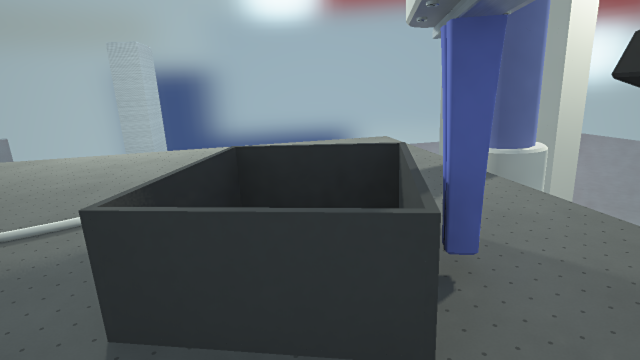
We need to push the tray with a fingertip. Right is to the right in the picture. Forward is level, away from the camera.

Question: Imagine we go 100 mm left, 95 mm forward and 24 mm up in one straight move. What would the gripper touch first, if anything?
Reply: The tray
